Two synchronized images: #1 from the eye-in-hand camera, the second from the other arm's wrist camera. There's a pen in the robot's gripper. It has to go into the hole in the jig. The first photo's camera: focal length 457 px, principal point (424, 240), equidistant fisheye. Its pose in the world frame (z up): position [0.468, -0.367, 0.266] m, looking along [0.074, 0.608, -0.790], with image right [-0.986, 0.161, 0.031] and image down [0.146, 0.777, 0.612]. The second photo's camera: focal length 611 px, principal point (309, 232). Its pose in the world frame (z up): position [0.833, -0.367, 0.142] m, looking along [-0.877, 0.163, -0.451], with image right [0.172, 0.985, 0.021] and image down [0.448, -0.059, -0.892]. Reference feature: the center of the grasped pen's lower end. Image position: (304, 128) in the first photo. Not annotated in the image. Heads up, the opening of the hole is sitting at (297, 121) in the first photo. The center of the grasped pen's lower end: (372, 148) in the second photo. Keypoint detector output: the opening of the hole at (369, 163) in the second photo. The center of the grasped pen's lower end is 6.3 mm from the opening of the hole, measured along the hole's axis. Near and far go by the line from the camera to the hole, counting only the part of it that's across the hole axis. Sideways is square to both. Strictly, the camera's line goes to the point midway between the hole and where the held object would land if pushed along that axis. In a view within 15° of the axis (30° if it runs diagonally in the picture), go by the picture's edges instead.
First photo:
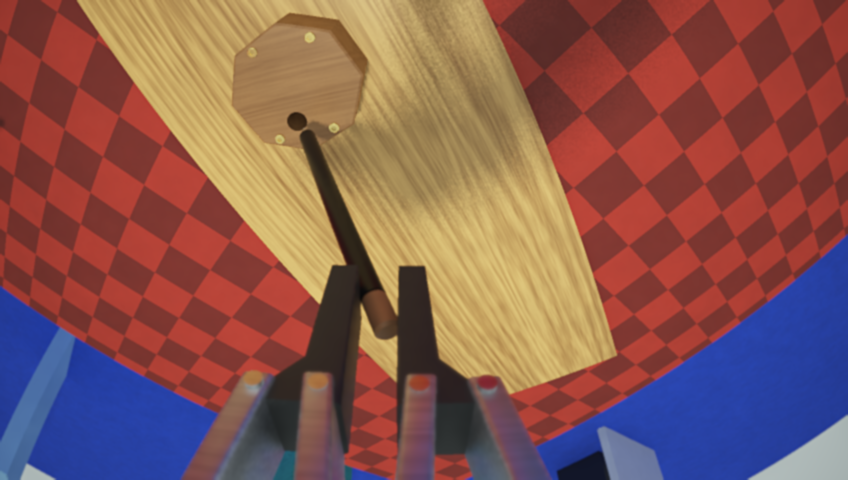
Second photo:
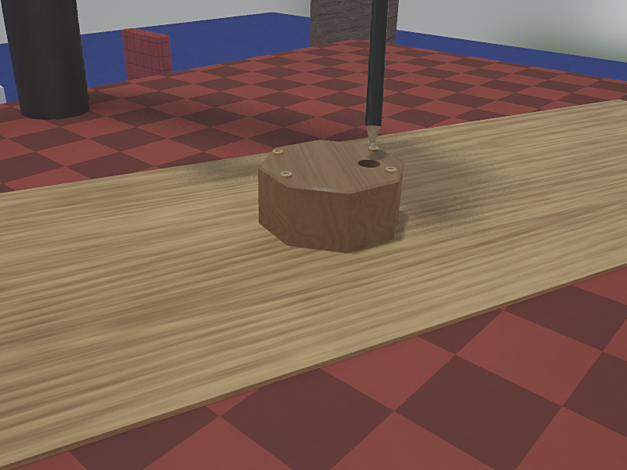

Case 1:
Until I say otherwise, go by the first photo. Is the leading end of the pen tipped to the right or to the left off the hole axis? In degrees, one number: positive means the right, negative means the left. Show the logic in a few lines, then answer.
Leading end at (304, 128)
50 mm back along its center line: (320, 171)
If it were straight, that would be at (283, 173)
The difference has a component of 32.9 px to the right
At about 2.17 px/mm, that's 32.9 / 2.17 = 15.2 mm
Its rear end leans asin(15.2 / 50) = 18° that way, so its leading end points to the left
Answer: -18
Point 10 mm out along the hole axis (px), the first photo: (293, 128)
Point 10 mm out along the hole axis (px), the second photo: (370, 145)
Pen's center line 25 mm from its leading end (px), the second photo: (374, 99)
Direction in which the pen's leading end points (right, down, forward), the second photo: [-0.04, 0.99, 0.12]
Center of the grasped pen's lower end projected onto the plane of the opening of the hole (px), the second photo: (371, 160)
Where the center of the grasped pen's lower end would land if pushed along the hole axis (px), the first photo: (306, 123)
